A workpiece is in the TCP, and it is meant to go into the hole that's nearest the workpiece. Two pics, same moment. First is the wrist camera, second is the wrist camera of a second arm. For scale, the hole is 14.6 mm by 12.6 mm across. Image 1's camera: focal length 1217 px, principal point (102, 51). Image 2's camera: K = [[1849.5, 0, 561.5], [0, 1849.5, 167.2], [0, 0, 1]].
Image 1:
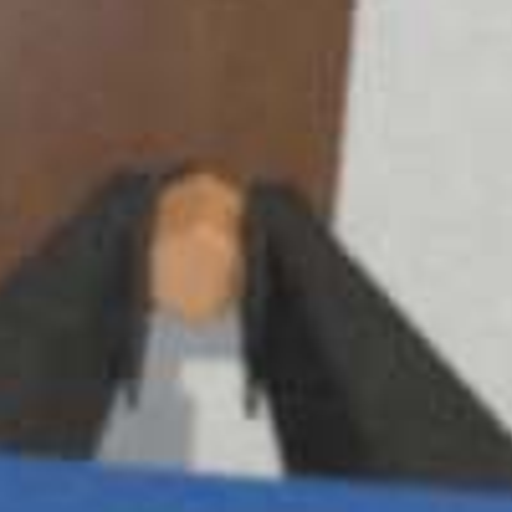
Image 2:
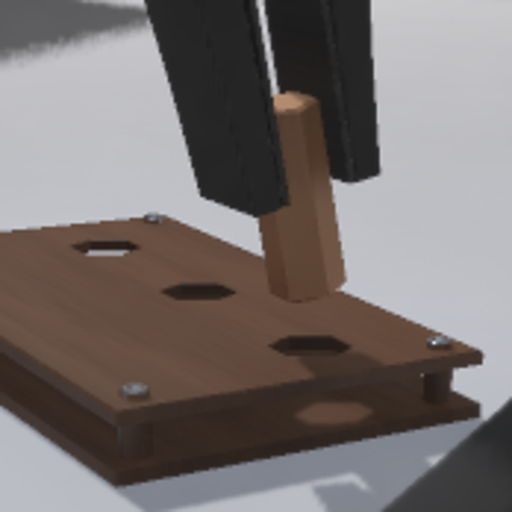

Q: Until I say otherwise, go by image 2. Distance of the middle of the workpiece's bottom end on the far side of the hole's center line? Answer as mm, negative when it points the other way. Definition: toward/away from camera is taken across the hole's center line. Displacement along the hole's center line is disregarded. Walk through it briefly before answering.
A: Image 2: tip at (309, 290), hole at (311, 345)
Image 1: tip at (200, 213), hole at (188, 205)
Let g be the gap along the axis, d the offset away from image 2's camera, and s the offset to the right in image 2
s ≈ -0.5 mm
In image 2 it looks 9.4 mm out along the axis: 0.96 g + 0.28 d = 9.4
In image 1 it looks 0.8 mm across the axis (right is positive): 0.96 d + 0.28 s = 0.8
Solving: g = 9.5 mm, d = 1.0 mm
Answer: 1.0
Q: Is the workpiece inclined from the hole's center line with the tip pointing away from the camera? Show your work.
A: If it were straight, the workpiece would be seen about 76° from end-on
It's seen about 69° from end-on
Its tail end leans 76 - 69 = 7° toward the camera, so its tip points away from the camera
Answer: Yes
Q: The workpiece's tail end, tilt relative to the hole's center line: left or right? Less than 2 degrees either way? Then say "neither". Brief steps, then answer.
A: Tip at (309, 290)
30 mm back along its center line: (281, 122)
If it were straight, that would be at (312, 116)
The difference has a component of 30.7 px left
At about 6.08 px/mm, that's 30.7 / 6.08 = 5.0 mm
Its tail end leans asin(5.0 / 30) = 10° that way, so its tip points right
Answer: Left
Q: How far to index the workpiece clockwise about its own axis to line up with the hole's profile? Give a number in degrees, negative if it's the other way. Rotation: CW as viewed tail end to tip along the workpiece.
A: 2
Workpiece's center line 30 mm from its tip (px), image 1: (197, 269)
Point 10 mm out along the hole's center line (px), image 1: (200, 221)
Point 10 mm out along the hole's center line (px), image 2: (312, 288)
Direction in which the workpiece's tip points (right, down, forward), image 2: [0.11, 0.94, 0.32]
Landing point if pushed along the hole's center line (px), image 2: (308, 344)
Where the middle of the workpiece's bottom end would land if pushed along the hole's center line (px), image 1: (188, 199)
